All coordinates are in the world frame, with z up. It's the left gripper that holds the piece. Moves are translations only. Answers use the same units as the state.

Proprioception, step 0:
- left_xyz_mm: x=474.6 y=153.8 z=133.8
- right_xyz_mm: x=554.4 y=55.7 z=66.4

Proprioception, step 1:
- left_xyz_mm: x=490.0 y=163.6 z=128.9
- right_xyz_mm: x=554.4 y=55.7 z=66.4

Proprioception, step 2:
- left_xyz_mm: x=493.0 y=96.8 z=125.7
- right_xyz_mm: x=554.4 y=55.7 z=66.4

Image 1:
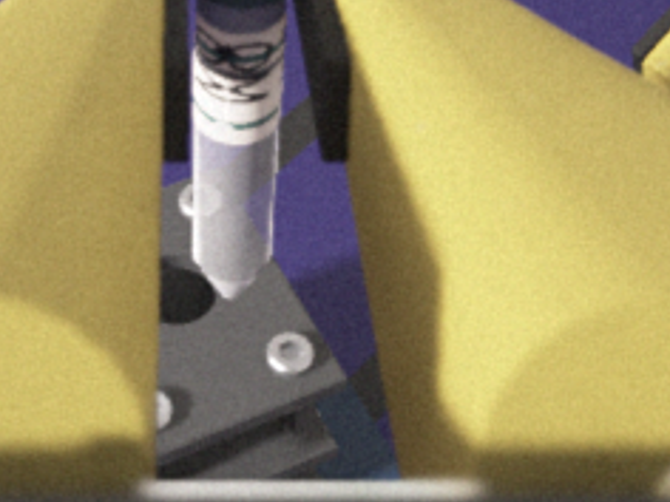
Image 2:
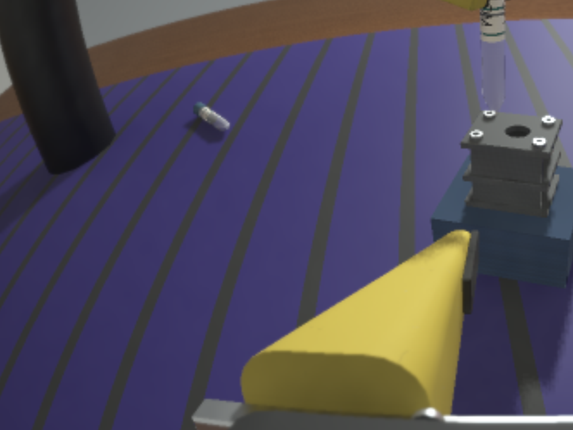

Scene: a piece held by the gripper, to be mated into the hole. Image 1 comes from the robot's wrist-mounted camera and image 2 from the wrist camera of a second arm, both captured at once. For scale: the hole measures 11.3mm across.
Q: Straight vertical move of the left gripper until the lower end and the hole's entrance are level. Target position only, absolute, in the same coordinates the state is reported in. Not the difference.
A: x=493.0 y=96.8 z=116.6
